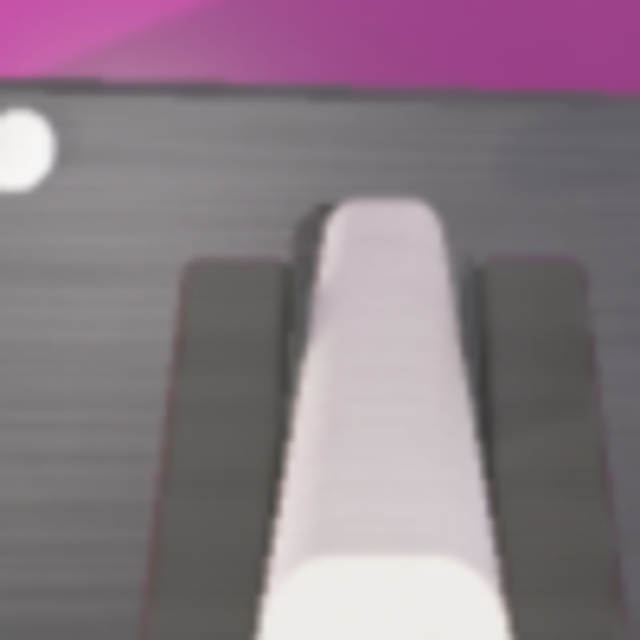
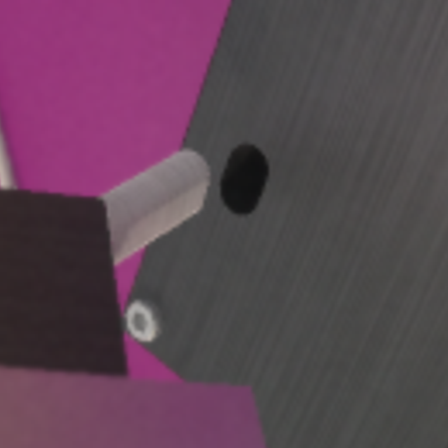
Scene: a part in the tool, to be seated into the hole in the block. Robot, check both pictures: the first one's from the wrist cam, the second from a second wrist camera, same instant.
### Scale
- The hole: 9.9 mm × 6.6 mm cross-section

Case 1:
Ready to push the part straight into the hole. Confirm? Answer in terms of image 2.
Not yet. Tilt the part's tail end 11.8 degrees up in the image and 2.3 degrees farther from the camera, pivoting on its tip. Shift the part 1 mm down in the image. Then slide it straight in.
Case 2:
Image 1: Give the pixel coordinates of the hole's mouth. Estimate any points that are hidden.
[352, 251]
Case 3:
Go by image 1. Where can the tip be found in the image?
[383, 241]
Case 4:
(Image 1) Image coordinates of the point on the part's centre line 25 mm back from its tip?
[383, 320]
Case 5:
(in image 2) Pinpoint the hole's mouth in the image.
[243, 179]
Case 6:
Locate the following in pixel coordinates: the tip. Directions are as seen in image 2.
[187, 182]
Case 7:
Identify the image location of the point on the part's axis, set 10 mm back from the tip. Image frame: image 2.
[140, 210]
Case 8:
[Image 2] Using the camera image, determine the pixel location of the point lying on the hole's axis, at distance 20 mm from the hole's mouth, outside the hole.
[140, 204]
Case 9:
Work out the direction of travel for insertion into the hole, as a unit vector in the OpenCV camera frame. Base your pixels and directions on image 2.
[0.72, -0.14, 0.68]
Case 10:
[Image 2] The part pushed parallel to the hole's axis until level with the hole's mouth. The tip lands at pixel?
[242, 169]
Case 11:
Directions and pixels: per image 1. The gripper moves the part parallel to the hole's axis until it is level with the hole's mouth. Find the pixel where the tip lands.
[365, 240]
